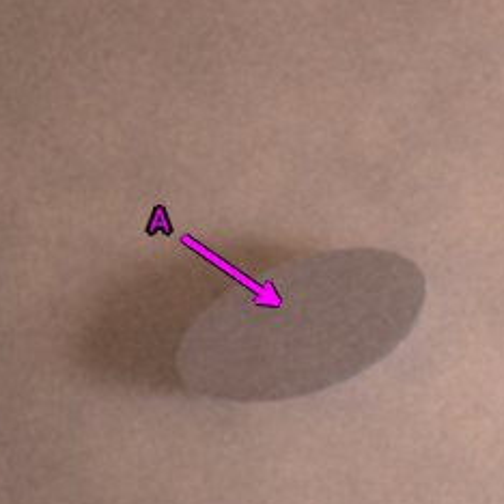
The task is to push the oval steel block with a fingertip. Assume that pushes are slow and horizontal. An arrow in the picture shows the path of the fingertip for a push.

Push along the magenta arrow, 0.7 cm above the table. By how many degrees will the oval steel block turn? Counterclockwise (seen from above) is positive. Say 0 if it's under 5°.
0
